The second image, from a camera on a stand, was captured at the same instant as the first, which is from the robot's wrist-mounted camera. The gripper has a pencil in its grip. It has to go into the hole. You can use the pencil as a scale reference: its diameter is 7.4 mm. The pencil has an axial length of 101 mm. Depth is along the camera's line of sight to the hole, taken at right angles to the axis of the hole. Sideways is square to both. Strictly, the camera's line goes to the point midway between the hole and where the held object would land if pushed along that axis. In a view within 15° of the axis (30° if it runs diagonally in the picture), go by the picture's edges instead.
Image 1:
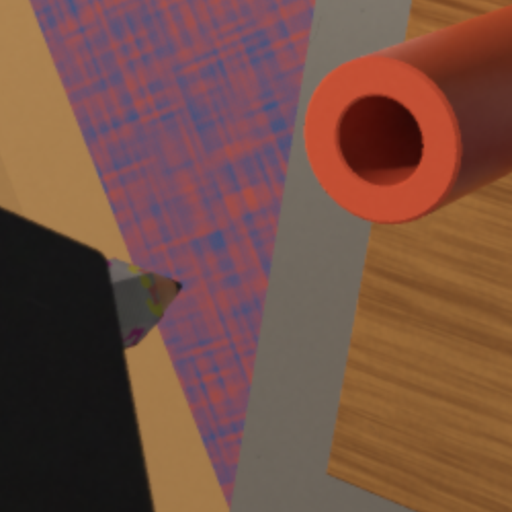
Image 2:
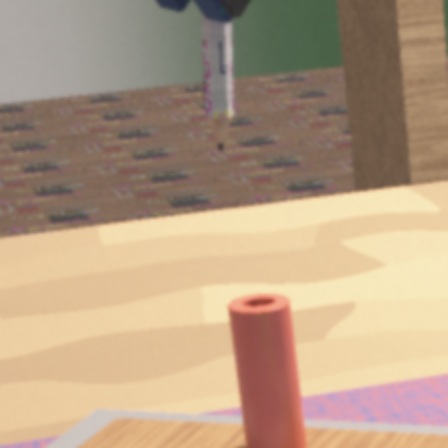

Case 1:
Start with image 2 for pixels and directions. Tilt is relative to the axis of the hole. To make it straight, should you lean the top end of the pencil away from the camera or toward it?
away
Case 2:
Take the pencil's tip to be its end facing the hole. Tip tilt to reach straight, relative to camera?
4° toward the camera.
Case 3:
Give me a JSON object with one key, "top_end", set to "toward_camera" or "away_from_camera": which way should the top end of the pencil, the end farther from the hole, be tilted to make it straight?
{"top_end": "away_from_camera"}
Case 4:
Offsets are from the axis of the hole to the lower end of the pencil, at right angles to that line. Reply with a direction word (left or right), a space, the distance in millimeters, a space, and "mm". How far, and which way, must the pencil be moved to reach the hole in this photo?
right 4.9 mm
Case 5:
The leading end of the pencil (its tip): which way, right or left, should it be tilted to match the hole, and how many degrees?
Right, 5°
